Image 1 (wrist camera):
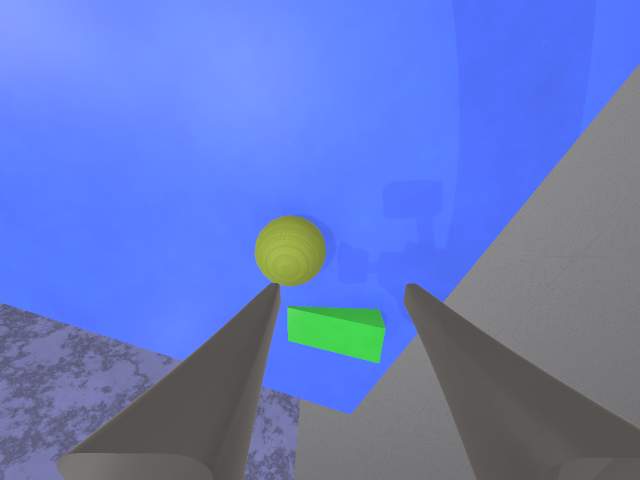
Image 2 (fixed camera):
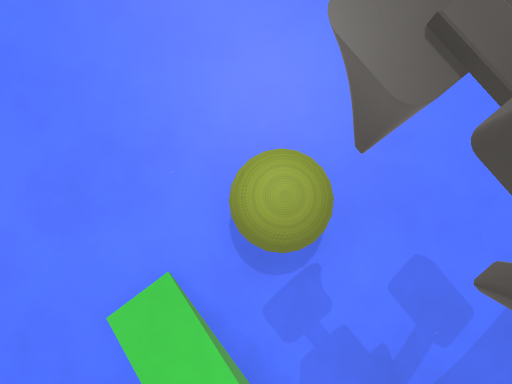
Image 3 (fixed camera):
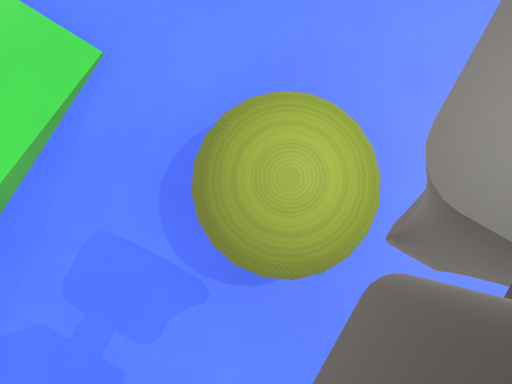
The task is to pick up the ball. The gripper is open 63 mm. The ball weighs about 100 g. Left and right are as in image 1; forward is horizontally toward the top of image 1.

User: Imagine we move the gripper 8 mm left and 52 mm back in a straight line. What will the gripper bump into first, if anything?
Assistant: Nothing
